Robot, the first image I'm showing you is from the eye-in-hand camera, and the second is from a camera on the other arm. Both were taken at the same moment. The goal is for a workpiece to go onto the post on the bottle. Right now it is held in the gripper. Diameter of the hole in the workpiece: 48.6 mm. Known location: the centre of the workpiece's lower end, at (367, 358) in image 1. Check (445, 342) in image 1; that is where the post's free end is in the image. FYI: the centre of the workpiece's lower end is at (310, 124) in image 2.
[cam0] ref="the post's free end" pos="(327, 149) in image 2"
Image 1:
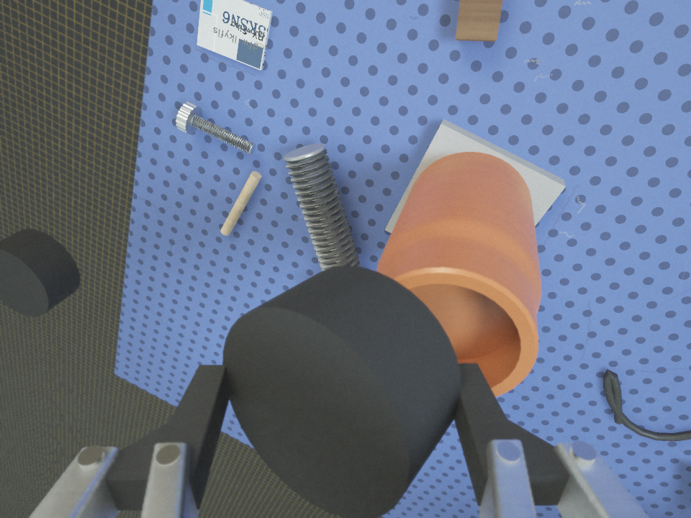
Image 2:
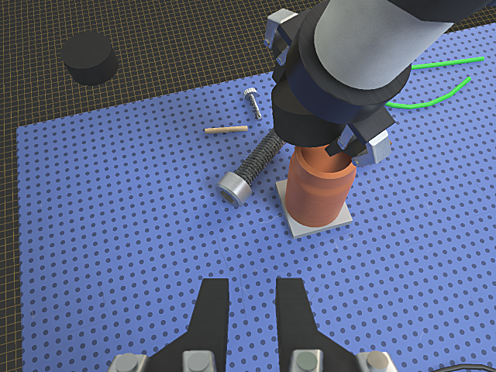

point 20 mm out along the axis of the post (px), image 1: (436, 396)
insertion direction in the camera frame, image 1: [0.29, -0.50, 0.82]
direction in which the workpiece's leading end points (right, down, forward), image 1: [0.57, -0.32, 0.75]
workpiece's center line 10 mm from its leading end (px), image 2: (310, 113)
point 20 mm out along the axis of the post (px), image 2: (331, 134)
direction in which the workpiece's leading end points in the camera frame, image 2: [0.09, 0.73, 0.68]
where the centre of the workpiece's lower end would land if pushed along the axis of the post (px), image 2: (308, 132)
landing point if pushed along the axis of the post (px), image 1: (376, 333)
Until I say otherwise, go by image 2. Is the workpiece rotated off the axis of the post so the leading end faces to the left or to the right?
right
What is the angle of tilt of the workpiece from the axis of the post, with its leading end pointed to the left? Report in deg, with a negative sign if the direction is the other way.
-10
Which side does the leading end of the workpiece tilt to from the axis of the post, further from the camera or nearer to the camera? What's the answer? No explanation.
nearer
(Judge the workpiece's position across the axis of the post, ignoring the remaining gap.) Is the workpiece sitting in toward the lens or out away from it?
out
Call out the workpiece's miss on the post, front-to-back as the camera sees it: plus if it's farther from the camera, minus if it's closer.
+10.8 mm
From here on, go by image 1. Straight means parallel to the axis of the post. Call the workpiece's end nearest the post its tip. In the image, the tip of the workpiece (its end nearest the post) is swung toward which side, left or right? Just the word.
right
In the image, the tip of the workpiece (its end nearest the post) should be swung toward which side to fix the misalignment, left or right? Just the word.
left
